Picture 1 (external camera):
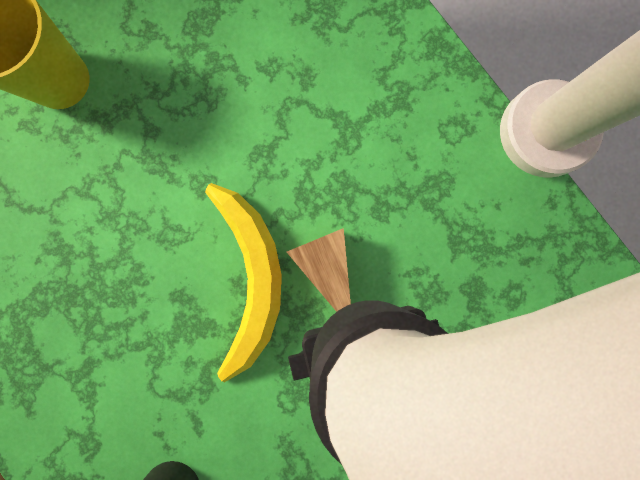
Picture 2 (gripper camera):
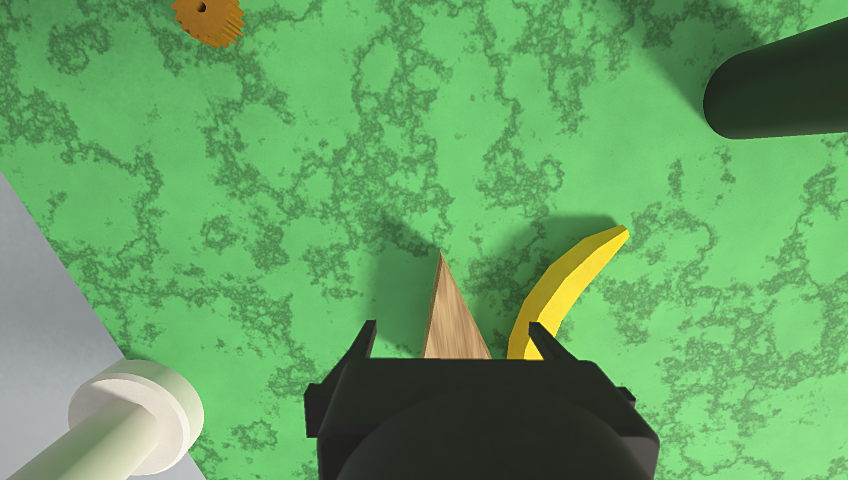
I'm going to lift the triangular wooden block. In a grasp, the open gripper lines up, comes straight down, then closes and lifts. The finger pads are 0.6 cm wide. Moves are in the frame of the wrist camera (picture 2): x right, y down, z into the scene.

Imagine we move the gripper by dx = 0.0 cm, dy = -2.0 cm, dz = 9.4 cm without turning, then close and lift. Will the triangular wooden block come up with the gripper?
Yes.
